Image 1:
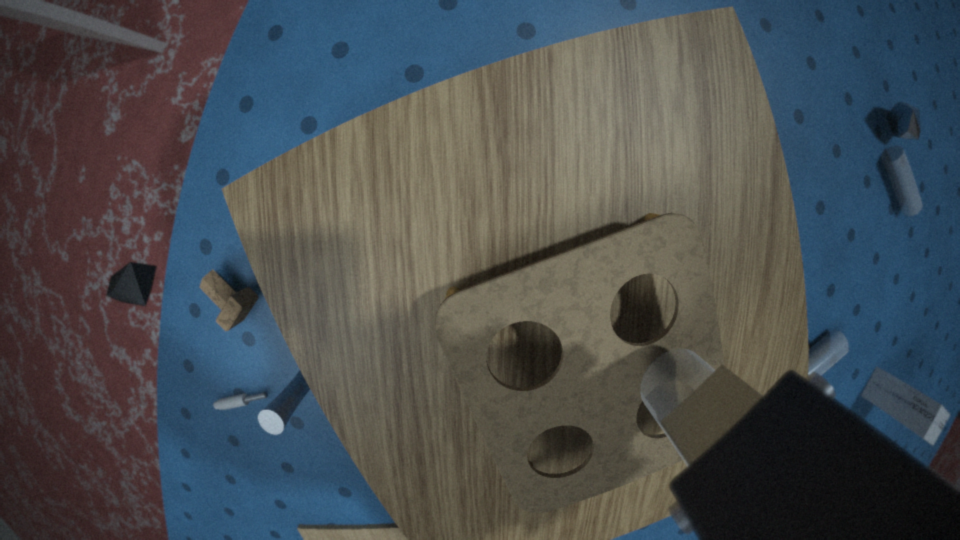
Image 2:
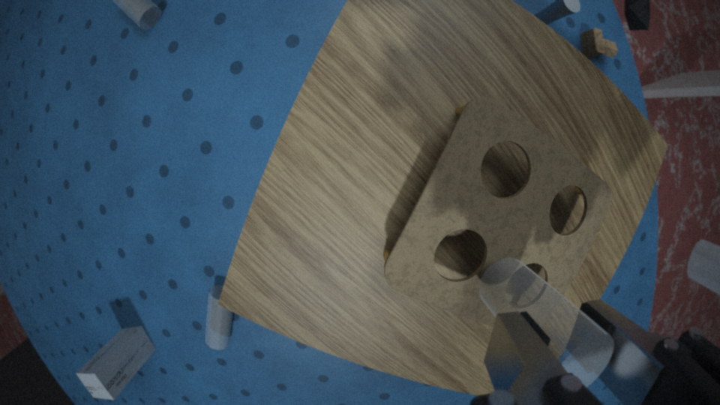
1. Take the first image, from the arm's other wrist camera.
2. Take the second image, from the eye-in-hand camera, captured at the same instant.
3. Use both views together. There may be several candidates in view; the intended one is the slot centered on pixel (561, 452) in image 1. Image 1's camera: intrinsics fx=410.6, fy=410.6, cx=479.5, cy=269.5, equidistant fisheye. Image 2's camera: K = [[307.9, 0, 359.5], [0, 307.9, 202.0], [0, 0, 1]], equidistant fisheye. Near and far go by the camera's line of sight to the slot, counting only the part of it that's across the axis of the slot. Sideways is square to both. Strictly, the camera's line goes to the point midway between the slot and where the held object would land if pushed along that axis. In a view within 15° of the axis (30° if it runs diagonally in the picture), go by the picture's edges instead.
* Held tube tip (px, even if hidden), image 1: (672, 380)
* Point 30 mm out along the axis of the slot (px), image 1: (580, 518)
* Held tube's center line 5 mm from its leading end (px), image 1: (679, 388)
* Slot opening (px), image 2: (506, 170)
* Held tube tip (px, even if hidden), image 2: (502, 281)
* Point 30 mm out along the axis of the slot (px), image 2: (551, 182)
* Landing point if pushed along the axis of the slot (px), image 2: (493, 272)
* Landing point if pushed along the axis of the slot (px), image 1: (660, 367)
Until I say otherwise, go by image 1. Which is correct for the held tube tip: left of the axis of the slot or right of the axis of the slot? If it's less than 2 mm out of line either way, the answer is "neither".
Right
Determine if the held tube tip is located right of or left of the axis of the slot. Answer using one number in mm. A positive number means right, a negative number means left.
40
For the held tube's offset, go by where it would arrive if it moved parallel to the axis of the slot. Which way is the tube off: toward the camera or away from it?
Toward the camera, 10 mm.
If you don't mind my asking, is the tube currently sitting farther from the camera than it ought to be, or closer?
closer
